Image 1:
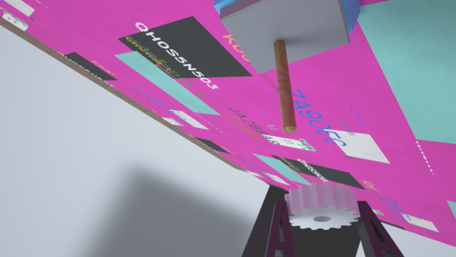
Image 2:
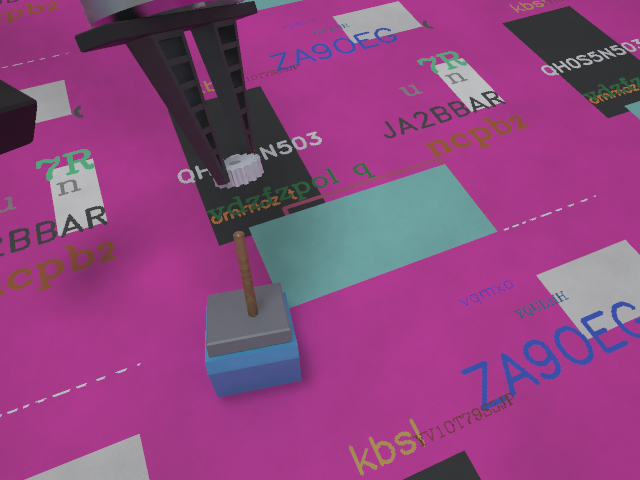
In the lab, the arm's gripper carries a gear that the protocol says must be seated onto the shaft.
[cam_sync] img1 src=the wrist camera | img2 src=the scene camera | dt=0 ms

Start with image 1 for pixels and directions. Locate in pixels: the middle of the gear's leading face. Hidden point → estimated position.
(318, 196)

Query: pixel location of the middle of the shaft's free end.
(290, 131)

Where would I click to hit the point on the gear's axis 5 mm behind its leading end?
(320, 210)

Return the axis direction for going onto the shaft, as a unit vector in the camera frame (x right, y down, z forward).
[0.00, -0.86, 0.50]

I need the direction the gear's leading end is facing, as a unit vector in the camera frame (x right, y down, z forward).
[0.05, -0.80, 0.60]

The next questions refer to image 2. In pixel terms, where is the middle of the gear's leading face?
(239, 178)

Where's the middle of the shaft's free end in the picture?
(238, 232)

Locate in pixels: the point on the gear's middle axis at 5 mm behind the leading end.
(236, 168)

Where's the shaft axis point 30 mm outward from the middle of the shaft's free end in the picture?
(227, 174)

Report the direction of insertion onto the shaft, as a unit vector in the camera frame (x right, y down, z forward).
[0.10, 0.89, 0.44]

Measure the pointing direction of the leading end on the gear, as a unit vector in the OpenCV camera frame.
[0.21, 0.87, 0.44]

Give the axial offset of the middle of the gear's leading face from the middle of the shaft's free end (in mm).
25.2

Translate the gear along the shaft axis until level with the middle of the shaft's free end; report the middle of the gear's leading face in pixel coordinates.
(248, 226)

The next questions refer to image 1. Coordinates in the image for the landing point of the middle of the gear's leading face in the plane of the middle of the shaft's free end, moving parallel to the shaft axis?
(308, 133)

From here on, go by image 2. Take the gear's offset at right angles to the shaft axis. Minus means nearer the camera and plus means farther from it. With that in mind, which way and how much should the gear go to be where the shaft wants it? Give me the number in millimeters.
-5.9 mm

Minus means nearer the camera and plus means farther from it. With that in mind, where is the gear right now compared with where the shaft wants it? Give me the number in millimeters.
+5.9 mm

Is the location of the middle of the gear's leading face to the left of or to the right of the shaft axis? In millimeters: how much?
5.2 mm right

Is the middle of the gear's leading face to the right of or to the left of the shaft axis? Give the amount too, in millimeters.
5.2 mm right

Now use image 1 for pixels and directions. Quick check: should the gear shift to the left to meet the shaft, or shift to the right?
It should shift to the left.

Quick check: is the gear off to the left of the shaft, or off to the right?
It's off to the right.
